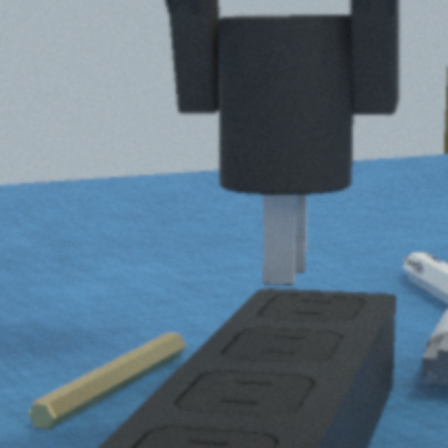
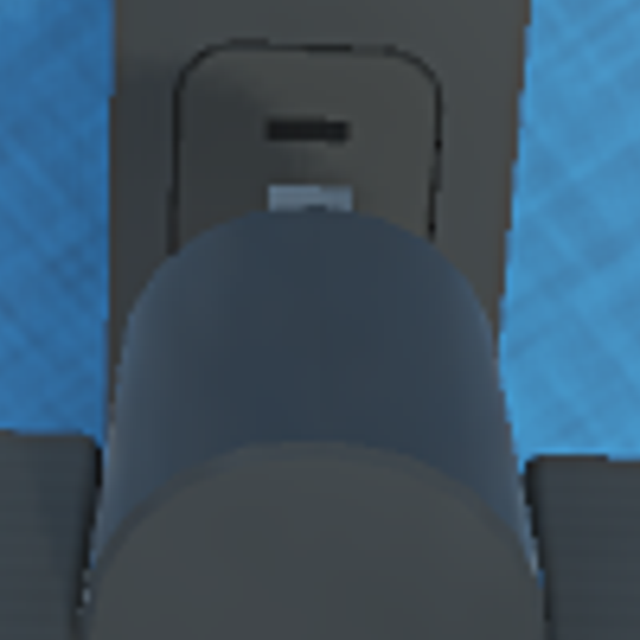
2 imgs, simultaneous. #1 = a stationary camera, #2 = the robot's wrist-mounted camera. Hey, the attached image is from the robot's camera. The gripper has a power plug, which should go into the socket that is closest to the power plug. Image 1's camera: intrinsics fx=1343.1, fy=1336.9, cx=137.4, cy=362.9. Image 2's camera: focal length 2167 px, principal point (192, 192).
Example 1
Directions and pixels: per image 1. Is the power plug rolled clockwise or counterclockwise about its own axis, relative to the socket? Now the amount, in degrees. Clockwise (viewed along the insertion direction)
0°

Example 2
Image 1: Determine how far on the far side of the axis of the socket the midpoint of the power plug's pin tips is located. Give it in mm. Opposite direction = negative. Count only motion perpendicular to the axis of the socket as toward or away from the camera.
0

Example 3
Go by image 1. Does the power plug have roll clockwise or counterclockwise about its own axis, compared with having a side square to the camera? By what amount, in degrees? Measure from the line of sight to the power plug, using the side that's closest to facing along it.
10° clockwise

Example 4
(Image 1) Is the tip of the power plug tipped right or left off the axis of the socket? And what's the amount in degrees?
0°
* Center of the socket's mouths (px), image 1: (283, 344)
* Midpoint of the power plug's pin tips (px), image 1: (284, 278)
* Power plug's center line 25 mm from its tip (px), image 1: (286, 156)
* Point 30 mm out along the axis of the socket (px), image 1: (285, 200)
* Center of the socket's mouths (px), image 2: (303, 200)
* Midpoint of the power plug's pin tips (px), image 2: (305, 268)
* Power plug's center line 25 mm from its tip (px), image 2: (307, 423)
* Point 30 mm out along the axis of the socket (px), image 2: (307, 365)
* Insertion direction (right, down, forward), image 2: [0.04, -0.39, 0.92]
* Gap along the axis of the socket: 14 mm
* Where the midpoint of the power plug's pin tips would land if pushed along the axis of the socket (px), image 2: (303, 198)
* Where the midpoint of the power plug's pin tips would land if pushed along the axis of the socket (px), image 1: (283, 344)

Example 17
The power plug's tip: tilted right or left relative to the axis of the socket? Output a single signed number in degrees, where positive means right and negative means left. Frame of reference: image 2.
0

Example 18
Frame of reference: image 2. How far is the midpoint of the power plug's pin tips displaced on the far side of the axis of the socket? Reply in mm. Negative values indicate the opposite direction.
0
